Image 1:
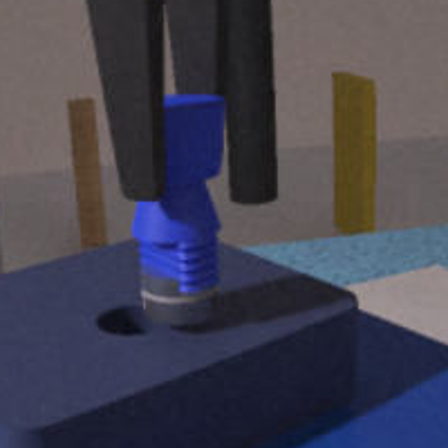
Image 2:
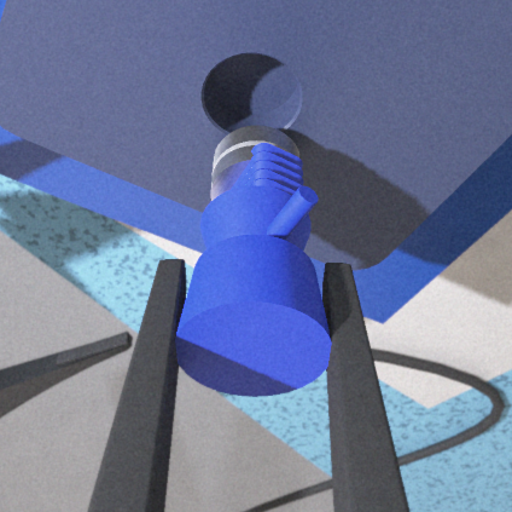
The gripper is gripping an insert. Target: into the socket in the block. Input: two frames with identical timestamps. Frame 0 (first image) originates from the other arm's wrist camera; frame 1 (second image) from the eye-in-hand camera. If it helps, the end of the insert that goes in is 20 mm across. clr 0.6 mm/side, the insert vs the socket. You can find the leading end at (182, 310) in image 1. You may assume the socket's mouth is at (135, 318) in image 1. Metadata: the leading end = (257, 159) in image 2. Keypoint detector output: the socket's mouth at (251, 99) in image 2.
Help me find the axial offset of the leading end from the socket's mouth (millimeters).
3.6
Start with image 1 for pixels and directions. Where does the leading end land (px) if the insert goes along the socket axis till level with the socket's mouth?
(183, 322)
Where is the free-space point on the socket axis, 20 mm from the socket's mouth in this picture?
(129, 248)
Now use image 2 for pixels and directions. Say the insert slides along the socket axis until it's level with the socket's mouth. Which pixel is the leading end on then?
(257, 150)
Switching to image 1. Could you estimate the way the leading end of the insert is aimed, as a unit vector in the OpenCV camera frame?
[0.05, 0.94, 0.34]
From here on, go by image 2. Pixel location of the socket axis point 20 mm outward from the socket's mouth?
(249, 156)
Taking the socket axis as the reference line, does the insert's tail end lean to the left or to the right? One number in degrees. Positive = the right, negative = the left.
0
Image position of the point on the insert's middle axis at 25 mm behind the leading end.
(255, 235)
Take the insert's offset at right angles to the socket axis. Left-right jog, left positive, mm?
1.6 mm
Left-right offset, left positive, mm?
-1.6 mm
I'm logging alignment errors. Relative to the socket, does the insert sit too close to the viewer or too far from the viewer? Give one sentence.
It sits too far from the viewer.
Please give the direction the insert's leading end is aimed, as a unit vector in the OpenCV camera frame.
[0.02, -0.74, 0.67]
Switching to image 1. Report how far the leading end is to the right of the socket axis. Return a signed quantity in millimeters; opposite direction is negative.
12.5
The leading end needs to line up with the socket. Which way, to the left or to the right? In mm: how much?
12.5 mm left
